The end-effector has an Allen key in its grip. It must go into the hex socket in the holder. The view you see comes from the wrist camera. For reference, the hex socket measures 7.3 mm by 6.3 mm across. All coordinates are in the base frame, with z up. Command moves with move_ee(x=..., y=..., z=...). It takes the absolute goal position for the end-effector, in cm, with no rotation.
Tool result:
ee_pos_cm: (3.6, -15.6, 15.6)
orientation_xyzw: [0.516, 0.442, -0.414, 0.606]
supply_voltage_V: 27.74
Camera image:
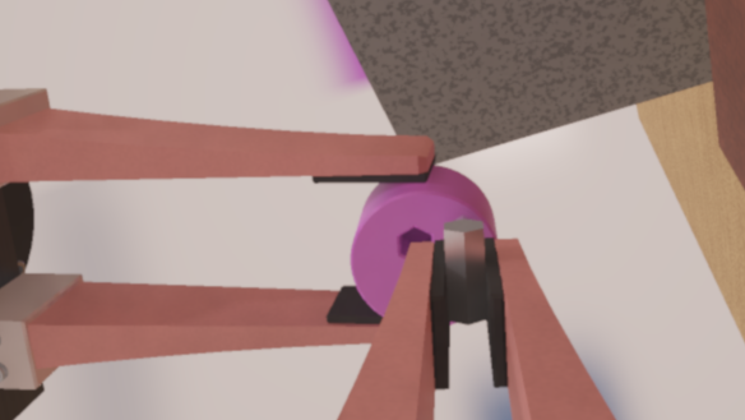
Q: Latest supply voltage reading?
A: 27.74 V

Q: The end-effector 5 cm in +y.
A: move_ee(x=3.6, y=-10.6, z=15.6)
